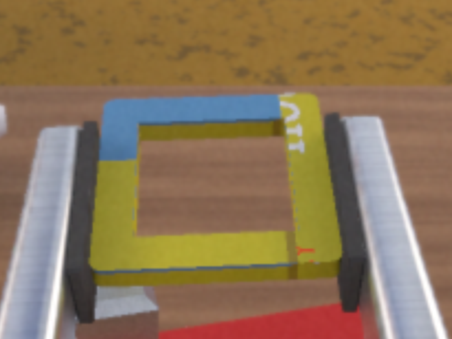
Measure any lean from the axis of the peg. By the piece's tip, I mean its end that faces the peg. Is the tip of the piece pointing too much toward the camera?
No
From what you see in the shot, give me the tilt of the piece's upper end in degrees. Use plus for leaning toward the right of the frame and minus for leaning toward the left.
-4°
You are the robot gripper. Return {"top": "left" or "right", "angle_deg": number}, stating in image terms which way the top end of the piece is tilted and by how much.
{"top": "left", "angle_deg": 4}
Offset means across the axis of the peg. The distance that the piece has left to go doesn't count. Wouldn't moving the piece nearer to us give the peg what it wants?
Yes
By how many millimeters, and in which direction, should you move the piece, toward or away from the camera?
0.9 mm toward the camera
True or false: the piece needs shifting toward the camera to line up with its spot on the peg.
True
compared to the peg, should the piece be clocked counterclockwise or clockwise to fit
counterclockwise
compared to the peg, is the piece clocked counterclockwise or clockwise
clockwise
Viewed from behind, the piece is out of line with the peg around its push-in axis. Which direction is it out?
Clockwise
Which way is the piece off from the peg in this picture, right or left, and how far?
Right, 16.5 mm
